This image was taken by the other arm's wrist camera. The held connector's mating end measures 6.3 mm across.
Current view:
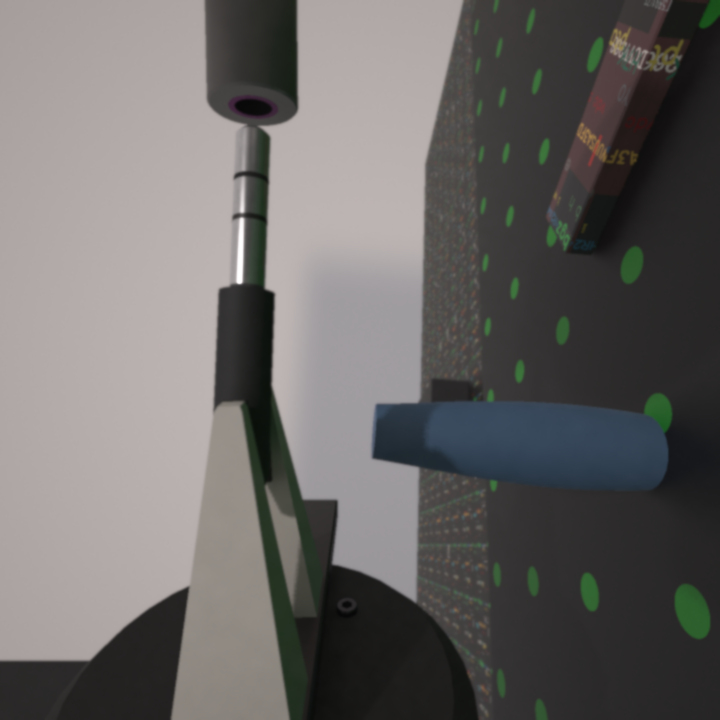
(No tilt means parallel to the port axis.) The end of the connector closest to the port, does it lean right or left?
It leans right.
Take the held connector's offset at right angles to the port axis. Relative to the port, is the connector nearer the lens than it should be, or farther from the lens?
Nearer
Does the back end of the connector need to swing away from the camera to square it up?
Yes
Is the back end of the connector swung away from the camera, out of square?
No
